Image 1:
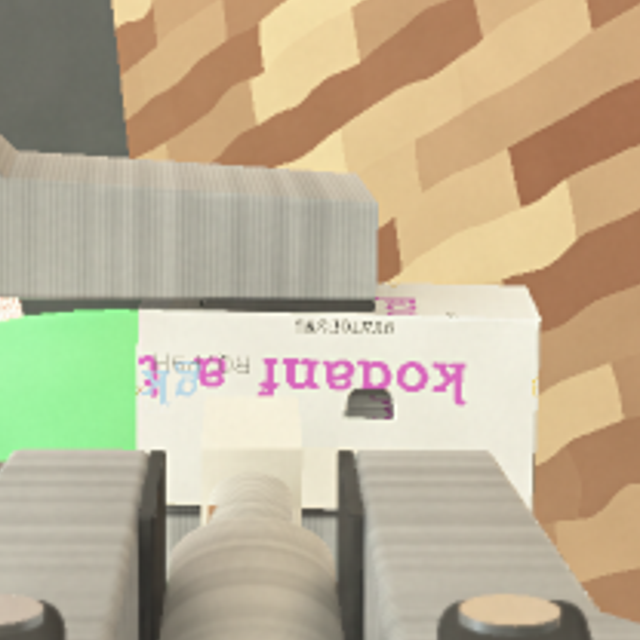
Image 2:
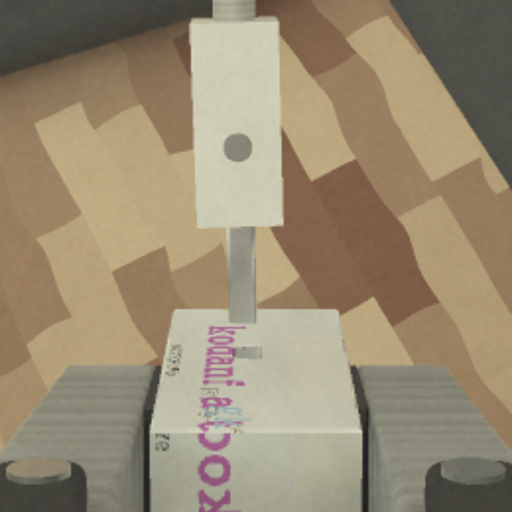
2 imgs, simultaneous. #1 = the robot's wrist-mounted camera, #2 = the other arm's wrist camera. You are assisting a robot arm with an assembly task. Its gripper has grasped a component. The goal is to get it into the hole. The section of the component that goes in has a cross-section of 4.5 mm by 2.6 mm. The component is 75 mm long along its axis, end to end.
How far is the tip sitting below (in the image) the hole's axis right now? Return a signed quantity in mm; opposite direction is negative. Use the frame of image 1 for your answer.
0
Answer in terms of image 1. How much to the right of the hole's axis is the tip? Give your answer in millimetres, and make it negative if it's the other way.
-11
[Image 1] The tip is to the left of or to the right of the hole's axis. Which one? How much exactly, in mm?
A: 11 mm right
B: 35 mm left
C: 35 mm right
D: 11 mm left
D
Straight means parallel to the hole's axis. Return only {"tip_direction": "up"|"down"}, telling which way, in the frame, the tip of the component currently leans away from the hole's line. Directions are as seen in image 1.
{"tip_direction": "down"}
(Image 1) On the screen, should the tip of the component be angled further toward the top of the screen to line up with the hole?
Yes
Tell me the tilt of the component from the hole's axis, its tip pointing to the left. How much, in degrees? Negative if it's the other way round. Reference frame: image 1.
2
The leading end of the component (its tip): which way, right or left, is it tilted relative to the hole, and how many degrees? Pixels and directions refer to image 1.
Left, 2°
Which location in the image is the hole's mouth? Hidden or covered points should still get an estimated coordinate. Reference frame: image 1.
[370, 404]
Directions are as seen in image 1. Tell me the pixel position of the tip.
[251, 416]
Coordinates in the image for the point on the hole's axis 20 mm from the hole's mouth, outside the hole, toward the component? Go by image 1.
[374, 463]
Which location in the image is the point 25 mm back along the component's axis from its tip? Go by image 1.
[251, 488]
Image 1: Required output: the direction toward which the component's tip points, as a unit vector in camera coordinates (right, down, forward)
[0.00, -0.12, 0.99]
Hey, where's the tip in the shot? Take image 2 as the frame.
[242, 318]
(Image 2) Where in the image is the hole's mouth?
[246, 351]
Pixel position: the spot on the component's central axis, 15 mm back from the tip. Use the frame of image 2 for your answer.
[238, 158]
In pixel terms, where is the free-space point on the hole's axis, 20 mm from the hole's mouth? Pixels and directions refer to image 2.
[246, 157]
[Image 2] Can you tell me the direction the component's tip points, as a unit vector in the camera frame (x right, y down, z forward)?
[0.03, 0.98, 0.19]
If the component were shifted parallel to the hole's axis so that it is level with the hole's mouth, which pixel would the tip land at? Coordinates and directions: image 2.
[243, 387]
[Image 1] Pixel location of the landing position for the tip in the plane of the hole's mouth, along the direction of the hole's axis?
[254, 398]
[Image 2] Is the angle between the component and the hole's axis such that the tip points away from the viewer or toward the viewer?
Toward
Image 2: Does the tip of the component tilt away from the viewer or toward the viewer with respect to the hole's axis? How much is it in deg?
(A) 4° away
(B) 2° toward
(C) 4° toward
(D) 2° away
B
